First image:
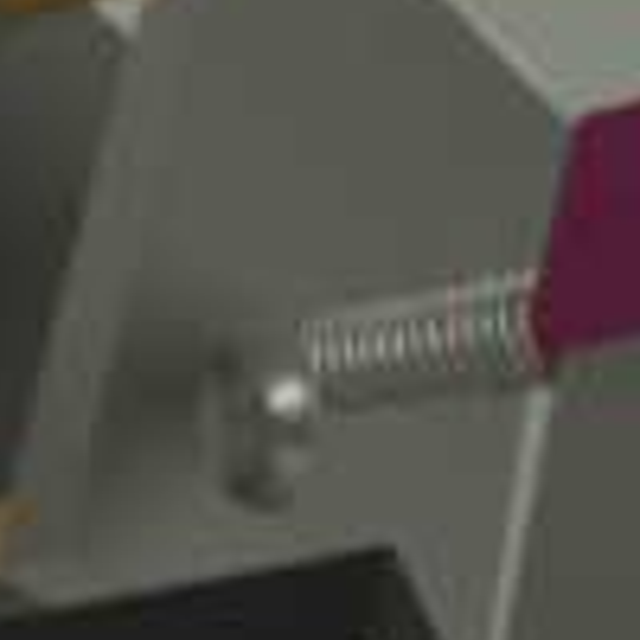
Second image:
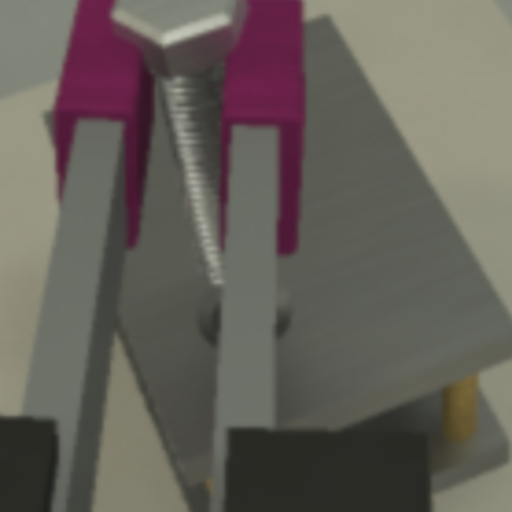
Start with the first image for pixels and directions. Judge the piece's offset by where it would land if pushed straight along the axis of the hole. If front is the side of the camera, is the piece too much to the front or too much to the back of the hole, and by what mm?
Too much to the back, 2.1 mm.
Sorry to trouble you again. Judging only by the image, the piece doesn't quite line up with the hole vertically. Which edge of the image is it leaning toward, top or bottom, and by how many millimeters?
Top, 2.9 mm
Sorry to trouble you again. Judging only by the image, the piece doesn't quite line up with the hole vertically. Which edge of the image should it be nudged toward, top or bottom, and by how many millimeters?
Bottom, 2.9 mm
